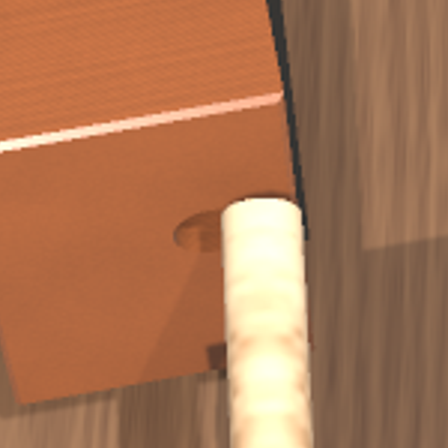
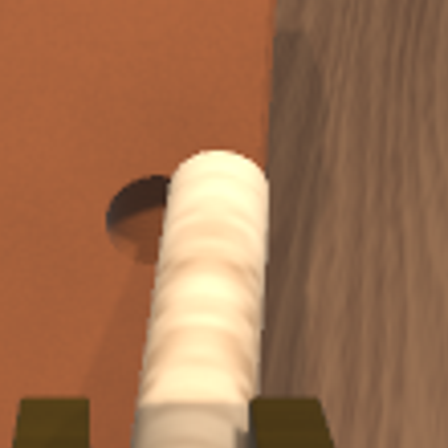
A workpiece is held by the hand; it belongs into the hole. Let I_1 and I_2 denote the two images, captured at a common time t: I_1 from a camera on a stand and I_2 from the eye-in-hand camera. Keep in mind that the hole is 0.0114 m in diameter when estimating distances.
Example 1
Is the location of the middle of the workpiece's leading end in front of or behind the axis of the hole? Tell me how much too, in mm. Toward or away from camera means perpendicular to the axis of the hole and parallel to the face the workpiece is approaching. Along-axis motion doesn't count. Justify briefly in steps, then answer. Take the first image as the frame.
The first image: leading end at [261, 215], hole at [214, 230]
The second image: leading end at [219, 194], hole at [156, 221]
Let g be the gap along the axis, d the offset away from the first image's camera, and s the offset to the right in the first image
s ≈ 6.7 mm
In the first image it looks -0.9 mm out along the axis: 0.87 g + 0.5 d = -0.9
In the second image it looks -2.4 mm out along the axis: 0.49 g + 0.87 d + 0.07 s = -2.4
Solving: g = 1.3 mm, d = -4.0 mm
=> In front, 4.0 mm
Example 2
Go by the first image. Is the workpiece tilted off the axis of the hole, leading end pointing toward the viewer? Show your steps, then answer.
If it were straight, the workpiece would be seen about 60° from end-on
It's seen about 65° from end-on
Its back end leans 65 - 60 = 5° away from the viewer, so its leading end points toward the viewer
=> Yes
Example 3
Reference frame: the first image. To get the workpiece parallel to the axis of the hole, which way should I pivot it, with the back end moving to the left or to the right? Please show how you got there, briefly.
Leading end at [261, 215]
30 mm back along its center line: [270, 422]
If it were straight, that would be at [297, 411]
The difference has a component of 28.4 px to the left
At about 7.59 px/mm, that's 28.4 / 7.59 = 3.7 mm
Its back end leans asin(3.7 / 30) = 7° that way, so its leading end points to the right
=> Right
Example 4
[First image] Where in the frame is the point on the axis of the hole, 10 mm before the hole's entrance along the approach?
[225, 294]
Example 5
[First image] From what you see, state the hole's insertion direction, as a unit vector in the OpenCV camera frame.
[-0.17, -0.82, 0.55]
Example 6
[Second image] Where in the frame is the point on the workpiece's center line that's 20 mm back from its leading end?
[207, 303]
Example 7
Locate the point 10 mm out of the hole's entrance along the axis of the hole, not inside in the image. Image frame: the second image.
[160, 267]
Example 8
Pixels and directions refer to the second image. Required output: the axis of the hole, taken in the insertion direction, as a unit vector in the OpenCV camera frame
[0.00, -0.52, 0.85]
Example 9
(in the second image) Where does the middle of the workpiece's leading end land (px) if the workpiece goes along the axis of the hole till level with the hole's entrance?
[218, 188]
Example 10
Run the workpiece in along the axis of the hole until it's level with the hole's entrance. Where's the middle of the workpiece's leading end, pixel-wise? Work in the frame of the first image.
[259, 207]
